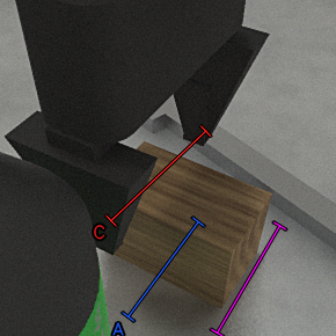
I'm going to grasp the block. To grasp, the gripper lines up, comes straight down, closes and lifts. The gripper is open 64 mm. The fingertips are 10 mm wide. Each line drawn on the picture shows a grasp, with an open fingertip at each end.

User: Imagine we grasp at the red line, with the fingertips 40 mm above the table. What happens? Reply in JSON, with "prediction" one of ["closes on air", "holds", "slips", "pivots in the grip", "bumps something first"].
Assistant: {"prediction": "closes on air"}
